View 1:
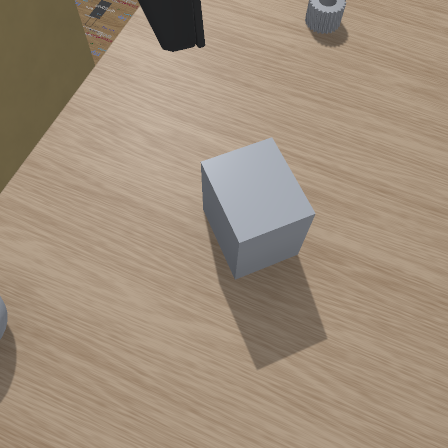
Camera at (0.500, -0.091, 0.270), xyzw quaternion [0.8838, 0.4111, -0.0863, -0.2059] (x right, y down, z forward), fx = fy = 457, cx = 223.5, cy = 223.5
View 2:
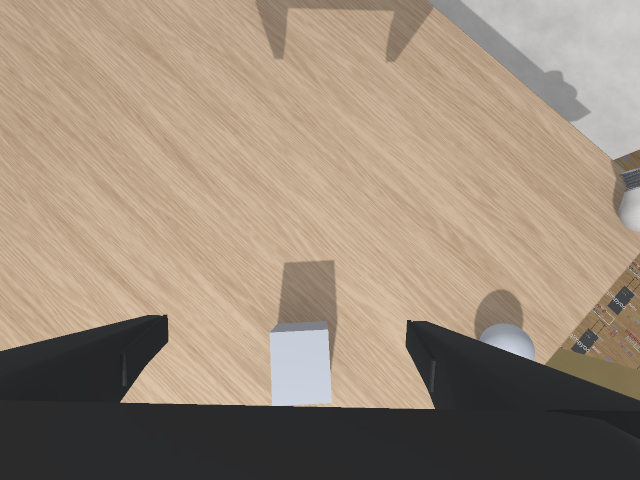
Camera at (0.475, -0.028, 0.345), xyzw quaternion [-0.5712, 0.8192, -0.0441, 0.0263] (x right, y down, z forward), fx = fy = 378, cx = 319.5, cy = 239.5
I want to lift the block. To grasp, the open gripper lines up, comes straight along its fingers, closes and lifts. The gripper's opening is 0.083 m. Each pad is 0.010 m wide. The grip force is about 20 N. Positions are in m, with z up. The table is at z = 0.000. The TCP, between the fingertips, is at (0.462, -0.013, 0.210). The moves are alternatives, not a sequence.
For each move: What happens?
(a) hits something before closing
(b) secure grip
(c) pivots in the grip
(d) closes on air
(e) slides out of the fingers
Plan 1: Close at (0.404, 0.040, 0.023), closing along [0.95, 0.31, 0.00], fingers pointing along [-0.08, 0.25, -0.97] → e
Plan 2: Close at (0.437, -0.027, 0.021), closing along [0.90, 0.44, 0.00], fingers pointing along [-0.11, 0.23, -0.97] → e
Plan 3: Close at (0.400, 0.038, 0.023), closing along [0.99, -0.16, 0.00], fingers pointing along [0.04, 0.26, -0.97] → a
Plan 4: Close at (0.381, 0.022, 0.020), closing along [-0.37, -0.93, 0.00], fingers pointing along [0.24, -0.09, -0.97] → d
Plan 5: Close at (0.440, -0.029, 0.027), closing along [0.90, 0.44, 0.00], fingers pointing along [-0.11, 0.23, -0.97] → d
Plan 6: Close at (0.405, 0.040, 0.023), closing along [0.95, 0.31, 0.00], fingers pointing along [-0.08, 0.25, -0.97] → e
